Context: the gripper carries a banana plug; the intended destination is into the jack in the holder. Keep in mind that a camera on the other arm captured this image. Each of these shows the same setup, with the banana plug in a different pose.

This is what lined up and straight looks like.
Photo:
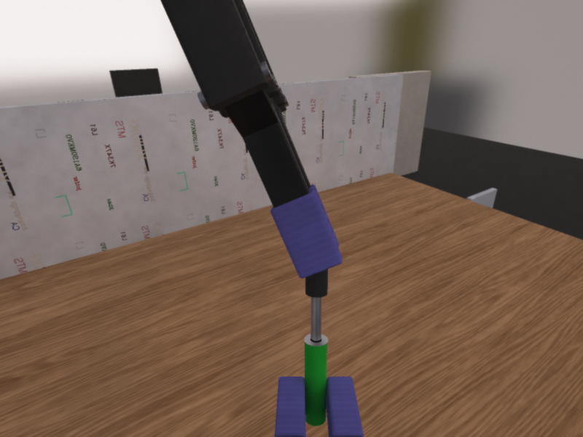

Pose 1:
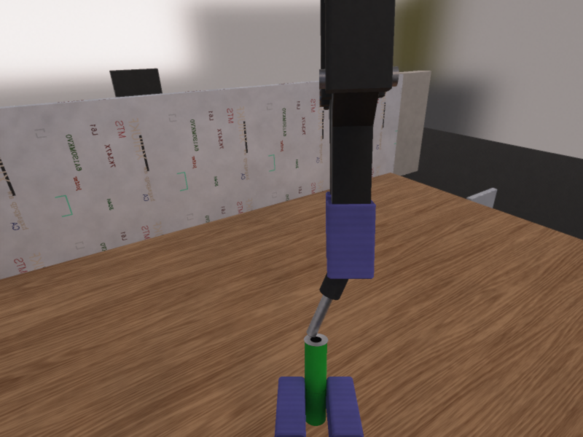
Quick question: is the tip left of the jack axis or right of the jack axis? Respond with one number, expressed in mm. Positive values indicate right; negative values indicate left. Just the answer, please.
-2.0

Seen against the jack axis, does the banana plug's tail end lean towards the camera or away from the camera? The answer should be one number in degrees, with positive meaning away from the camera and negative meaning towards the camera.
-2.3

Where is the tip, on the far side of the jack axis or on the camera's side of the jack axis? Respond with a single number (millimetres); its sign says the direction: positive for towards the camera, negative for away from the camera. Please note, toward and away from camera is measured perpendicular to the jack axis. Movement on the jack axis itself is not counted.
-2.1

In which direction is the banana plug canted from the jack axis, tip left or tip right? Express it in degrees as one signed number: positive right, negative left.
-21.8
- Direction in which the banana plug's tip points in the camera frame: [-0.37, 0.90, 0.23]

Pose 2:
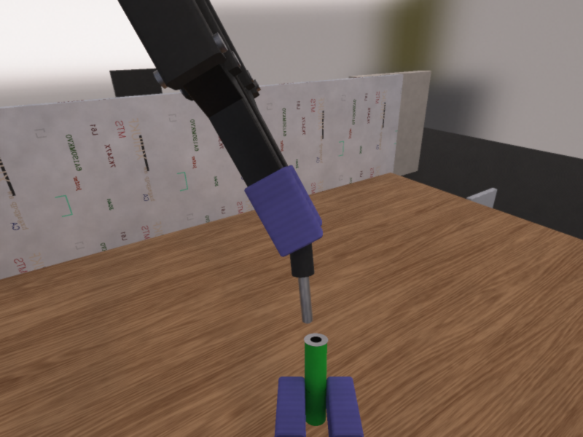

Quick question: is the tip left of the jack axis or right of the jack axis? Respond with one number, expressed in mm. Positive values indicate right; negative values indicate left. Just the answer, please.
-3.1

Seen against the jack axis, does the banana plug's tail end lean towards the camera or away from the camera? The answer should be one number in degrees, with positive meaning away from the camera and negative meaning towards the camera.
1.0

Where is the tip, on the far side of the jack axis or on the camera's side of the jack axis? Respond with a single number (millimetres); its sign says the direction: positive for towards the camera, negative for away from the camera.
1.8

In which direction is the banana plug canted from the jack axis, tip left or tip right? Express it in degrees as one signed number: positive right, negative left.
5.3
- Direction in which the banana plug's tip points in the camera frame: [0.09, 0.98, 0.17]
